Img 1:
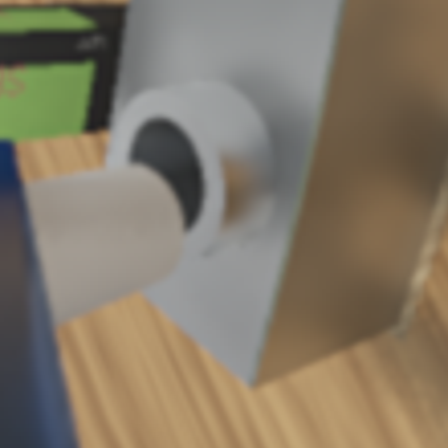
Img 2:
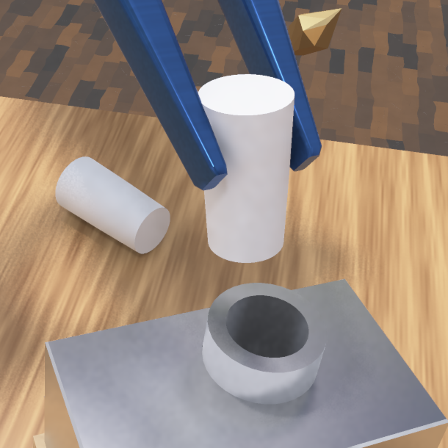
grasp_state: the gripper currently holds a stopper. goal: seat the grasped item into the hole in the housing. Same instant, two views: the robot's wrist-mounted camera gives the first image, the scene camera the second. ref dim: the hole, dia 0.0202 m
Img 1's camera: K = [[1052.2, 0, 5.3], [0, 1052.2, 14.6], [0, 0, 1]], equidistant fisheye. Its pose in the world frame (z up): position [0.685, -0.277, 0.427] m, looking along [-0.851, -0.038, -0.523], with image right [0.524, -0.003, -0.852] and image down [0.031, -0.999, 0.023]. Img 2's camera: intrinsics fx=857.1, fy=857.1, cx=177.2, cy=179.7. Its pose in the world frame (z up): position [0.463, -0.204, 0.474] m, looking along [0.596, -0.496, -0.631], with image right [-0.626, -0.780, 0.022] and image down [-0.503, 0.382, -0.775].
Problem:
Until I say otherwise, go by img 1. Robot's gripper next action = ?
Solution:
Swing the stopper's rear end 10° away from the camera, pivoting on its tip. Shift the stopper 6.2 mm up in the image and 12.2 mm away from the camera. Then guide it straight in.
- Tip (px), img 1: (137, 224)
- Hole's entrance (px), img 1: (165, 176)
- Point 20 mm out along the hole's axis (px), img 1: (64, 200)
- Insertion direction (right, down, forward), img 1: [0.86, -0.10, 0.50]
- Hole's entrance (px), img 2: (267, 325)
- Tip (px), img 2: (245, 240)
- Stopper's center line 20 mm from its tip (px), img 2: (245, 168)
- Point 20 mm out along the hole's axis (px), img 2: (281, 264)
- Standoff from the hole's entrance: 16.2 mm
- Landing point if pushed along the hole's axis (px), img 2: (236, 288)
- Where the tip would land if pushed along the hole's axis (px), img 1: (220, 202)
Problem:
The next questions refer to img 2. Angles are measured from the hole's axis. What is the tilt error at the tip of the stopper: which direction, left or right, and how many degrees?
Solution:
Right, 9°
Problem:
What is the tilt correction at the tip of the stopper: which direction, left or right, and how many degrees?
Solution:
Left, 9°
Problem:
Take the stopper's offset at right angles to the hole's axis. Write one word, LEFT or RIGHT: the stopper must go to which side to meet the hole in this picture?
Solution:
RIGHT
